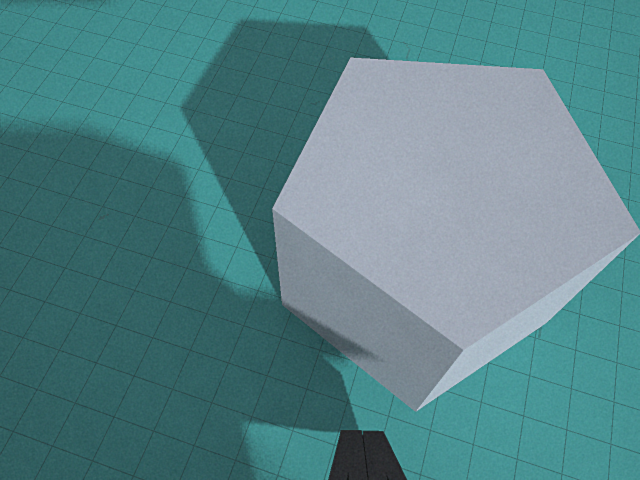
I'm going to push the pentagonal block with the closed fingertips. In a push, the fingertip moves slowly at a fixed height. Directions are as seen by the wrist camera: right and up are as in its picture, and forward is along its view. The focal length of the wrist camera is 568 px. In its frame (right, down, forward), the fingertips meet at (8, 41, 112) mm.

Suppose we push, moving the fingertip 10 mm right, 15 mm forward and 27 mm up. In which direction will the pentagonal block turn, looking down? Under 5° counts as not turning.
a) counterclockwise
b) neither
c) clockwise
b

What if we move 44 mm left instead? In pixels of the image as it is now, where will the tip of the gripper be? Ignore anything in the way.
(139, 447)
